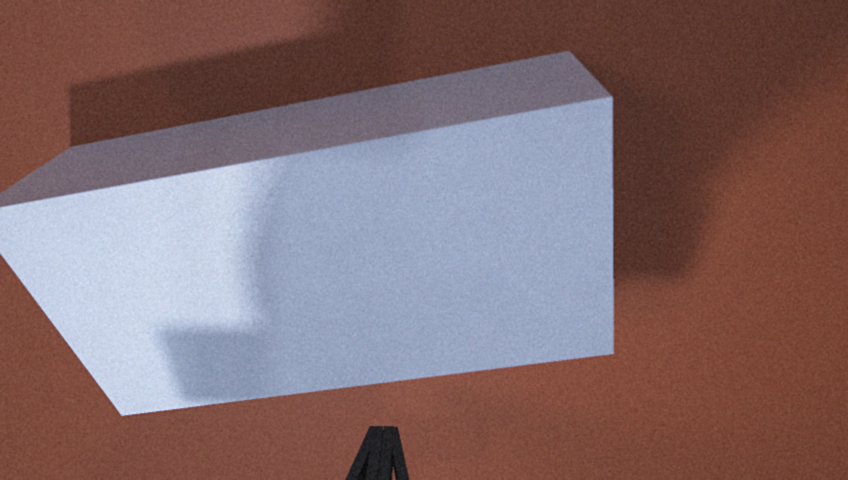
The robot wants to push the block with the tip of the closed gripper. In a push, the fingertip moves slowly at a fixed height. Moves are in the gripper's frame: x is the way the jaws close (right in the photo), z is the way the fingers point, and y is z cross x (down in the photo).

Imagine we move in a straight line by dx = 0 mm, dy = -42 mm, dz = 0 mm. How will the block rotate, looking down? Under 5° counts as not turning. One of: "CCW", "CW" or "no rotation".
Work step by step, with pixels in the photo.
The push goes from (384, 432) to (372, 279).
In the photo, it goes mostly up.
The center of mass is at (330, 245). Projected to the push's height, it's at (325, 261).
The push's line passes right of the center of mass.
Pushing up, right of the center of mass, turns it counterclockwise.
Answer: CCW

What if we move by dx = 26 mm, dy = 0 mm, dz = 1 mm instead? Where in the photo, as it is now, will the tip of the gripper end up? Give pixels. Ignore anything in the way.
(504, 429)
